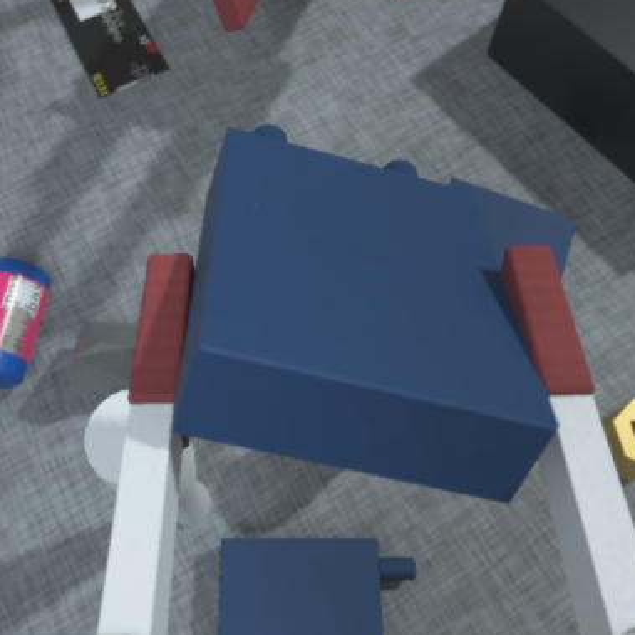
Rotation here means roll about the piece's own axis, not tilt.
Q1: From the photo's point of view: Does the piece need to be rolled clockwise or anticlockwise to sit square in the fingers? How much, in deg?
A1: 18 degrees anticlockwise

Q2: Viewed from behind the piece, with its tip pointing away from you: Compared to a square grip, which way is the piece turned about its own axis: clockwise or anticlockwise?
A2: Clockwise

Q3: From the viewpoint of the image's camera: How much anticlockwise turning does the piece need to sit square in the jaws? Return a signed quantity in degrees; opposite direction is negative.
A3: 18

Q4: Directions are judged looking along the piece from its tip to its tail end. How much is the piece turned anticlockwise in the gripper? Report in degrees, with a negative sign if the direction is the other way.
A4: 18
